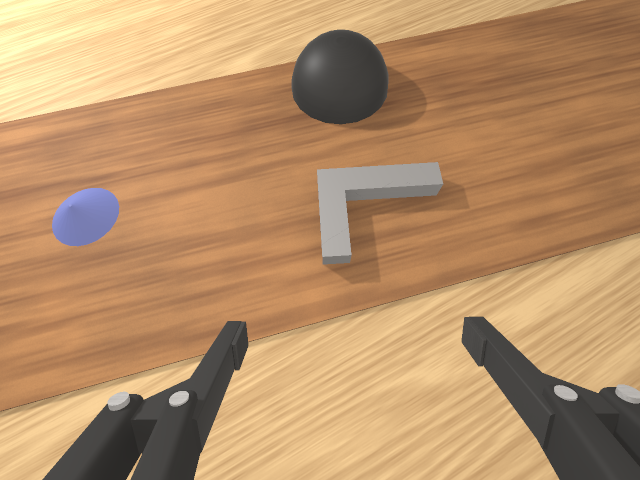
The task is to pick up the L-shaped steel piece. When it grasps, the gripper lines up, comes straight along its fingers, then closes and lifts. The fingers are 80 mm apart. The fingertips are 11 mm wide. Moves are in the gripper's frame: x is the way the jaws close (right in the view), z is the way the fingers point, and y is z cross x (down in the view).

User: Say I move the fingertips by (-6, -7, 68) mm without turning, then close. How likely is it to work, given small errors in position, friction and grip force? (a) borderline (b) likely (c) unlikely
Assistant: b

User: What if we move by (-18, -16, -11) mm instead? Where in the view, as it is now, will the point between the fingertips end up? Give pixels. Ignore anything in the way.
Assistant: (303, 307)

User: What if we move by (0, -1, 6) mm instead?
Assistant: (353, 320)
